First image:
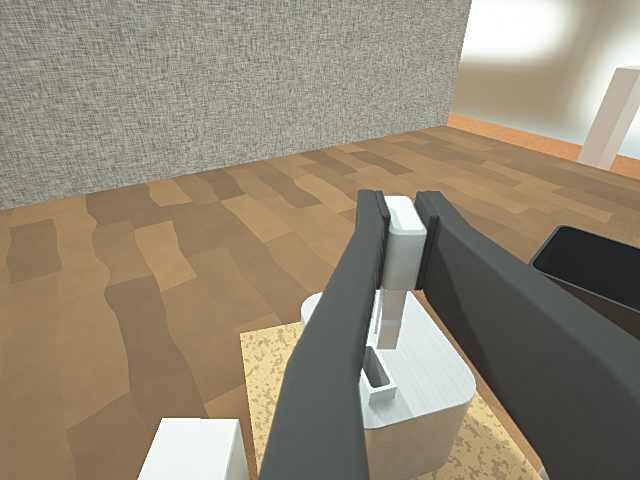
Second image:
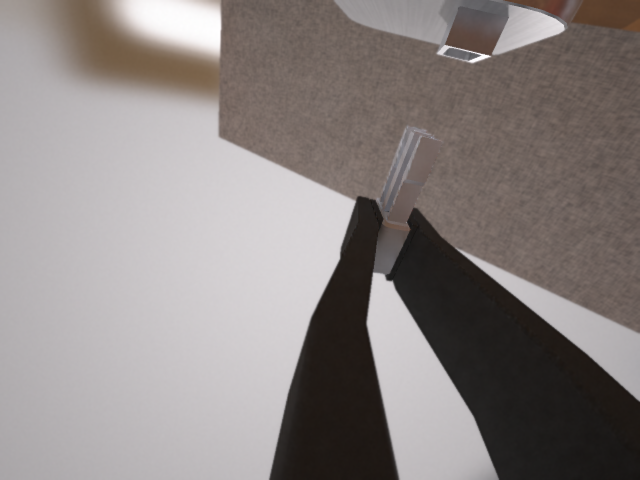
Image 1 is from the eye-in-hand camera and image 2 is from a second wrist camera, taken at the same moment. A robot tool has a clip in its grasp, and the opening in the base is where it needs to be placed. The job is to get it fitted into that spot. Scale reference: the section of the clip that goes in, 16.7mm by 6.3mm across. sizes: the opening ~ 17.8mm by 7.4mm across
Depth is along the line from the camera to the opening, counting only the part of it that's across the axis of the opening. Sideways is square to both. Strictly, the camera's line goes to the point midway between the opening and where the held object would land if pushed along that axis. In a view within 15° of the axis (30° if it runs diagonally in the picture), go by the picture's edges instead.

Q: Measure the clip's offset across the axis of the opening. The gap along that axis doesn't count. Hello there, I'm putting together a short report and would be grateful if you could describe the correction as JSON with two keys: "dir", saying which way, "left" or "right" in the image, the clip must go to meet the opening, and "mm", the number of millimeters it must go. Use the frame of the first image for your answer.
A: {"dir": "left", "mm": 1.9}

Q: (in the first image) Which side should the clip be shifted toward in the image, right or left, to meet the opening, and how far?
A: Left, 1.9 mm

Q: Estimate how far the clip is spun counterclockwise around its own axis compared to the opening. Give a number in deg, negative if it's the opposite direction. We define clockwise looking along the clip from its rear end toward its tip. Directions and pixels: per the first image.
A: -16.1

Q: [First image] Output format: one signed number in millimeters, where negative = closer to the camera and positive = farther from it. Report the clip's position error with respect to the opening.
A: -0.9

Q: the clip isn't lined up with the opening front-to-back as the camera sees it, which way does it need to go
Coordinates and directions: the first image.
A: back, away from the camera
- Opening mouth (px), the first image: (371, 365)
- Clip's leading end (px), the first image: (382, 331)
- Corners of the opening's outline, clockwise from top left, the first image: (353, 349), (371, 345), (391, 384), (372, 389)
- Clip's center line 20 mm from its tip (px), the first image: (390, 284)
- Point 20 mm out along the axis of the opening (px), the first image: (377, 326)
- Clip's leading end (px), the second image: (423, 132)
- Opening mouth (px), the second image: (460, 54)
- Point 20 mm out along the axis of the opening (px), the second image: (426, 135)
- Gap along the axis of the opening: 19.2 mm
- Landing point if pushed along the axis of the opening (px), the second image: (456, 53)
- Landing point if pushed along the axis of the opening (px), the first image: (376, 368)

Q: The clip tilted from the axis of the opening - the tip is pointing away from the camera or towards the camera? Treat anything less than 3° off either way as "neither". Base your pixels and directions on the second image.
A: neither
